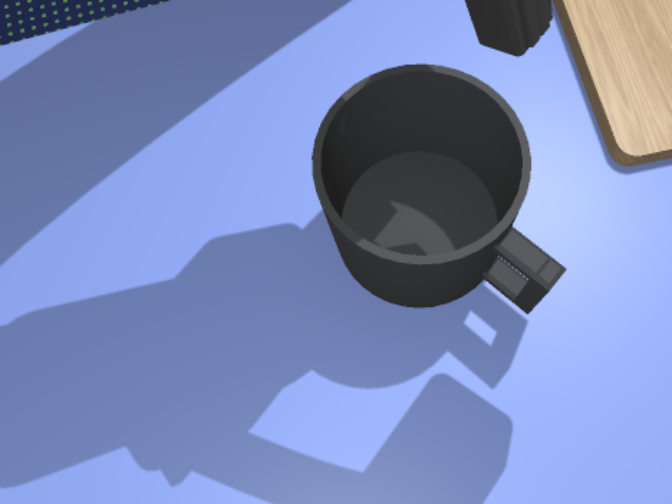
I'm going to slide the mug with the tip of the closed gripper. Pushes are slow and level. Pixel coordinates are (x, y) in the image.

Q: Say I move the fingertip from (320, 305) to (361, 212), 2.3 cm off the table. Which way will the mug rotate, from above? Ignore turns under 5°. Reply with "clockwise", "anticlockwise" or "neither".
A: clockwise
